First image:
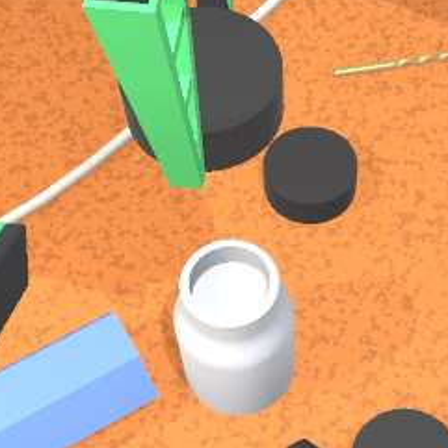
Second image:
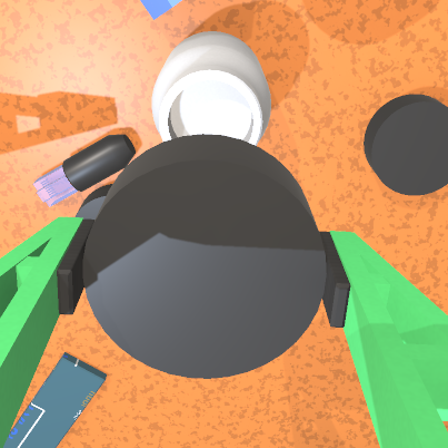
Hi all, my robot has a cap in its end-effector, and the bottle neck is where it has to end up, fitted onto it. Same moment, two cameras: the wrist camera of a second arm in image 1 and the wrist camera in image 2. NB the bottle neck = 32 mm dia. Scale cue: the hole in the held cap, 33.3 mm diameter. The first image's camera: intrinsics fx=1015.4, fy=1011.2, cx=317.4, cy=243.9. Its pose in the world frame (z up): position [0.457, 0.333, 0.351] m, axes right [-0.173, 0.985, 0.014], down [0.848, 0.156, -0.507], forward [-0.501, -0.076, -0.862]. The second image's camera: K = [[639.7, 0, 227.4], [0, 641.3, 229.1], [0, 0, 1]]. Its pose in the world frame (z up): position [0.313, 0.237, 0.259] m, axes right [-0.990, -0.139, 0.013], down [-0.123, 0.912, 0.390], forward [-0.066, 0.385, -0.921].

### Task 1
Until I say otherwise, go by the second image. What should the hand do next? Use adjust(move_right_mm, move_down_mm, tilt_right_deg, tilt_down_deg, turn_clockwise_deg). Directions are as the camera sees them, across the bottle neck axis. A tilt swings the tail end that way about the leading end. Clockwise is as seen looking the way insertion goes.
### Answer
adjust(-0.3, 0.5, 0, 0, 0)
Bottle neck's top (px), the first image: [229, 281]
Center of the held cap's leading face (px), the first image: [205, 108]
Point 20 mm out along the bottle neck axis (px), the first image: [225, 249]
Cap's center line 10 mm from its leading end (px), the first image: [202, 82]
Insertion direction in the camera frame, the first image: [-0.01, 0.51, 0.86]
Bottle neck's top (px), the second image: [210, 123]
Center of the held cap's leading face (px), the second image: [206, 238]
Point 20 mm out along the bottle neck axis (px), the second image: [209, 140]
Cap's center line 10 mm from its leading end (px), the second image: [205, 262]
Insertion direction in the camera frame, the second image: [-0.01, -0.39, 0.92]
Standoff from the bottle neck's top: 88.4 mm
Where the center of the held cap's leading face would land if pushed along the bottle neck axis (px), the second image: [211, 121]
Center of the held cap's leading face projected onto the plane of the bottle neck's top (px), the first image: [228, 280]
